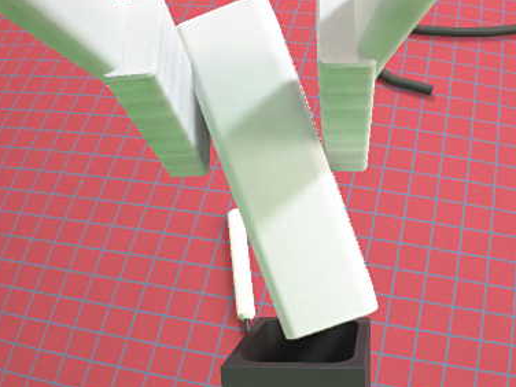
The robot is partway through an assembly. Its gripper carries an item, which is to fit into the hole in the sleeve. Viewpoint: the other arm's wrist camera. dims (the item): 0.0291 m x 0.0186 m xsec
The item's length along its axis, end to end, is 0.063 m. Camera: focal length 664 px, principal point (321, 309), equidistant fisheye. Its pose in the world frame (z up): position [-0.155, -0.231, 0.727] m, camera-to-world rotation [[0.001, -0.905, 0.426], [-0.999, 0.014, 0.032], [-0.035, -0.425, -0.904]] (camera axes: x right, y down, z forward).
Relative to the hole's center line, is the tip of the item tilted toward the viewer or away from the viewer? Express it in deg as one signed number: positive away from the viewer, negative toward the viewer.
-2

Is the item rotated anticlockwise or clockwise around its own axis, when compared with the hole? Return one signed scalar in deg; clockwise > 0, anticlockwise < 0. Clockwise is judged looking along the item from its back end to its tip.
-4

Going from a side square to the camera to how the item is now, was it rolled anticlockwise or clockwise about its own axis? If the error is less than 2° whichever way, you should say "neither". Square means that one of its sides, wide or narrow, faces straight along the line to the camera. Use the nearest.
Clockwise

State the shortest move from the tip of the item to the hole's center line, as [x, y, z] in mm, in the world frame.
[0.5, 6.2, -0.6]

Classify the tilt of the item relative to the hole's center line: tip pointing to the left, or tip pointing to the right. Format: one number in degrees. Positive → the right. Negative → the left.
18

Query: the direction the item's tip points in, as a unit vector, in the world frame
[-0.75, -0.32, -0.58]

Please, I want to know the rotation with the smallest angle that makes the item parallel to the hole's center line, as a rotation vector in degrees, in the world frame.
[12, -1, -14]

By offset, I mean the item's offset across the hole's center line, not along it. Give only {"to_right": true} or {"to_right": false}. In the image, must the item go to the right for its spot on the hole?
{"to_right": false}

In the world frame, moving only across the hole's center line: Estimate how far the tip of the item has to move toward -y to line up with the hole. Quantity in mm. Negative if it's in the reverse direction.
-6.2
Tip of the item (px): (332, 310)
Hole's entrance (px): (304, 338)
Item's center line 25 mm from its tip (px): (291, 196)
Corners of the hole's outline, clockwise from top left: (266, 319), (360, 319), (352, 363), (235, 361)
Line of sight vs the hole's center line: 74°
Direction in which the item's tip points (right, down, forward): [0.34, 0.92, 0.20]
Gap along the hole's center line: 6.3 mm
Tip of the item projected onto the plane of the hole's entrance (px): (333, 339)
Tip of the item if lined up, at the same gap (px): (303, 309)
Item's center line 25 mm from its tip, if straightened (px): (330, 189)
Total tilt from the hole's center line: 18°
